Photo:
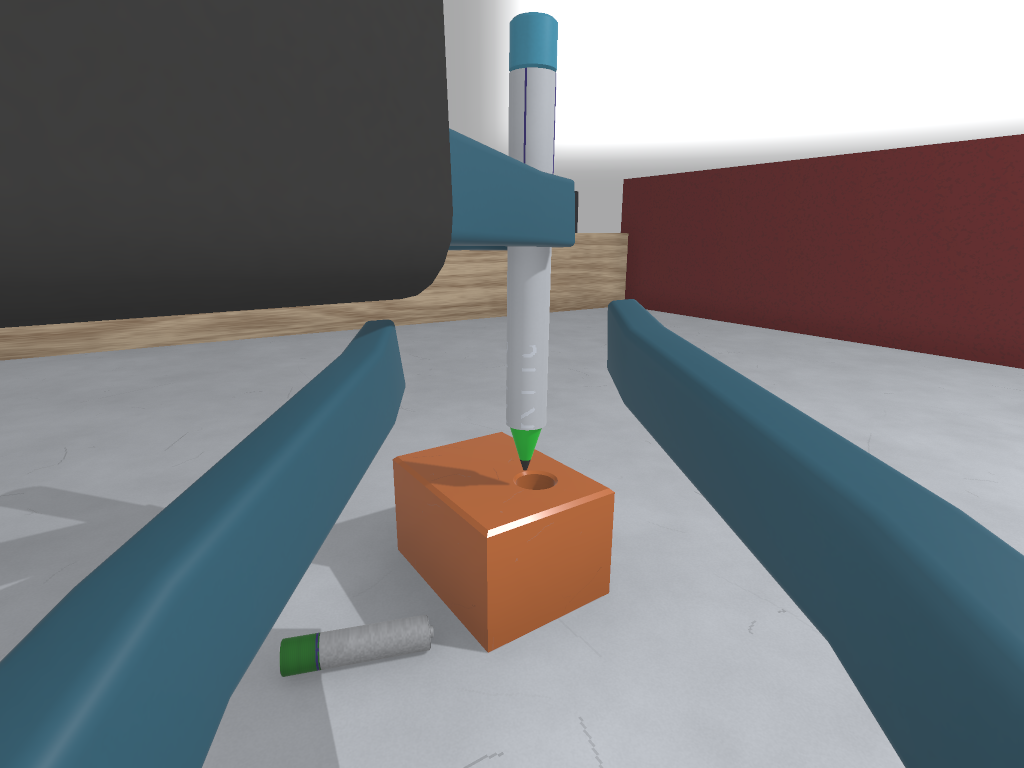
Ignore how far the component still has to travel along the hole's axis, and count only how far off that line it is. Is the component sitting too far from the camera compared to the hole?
No
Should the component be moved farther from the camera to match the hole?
Yes
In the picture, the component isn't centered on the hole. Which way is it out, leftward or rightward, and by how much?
Leftward, 4 mm
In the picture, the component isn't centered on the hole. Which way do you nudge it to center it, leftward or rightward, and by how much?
Rightward, 4 mm
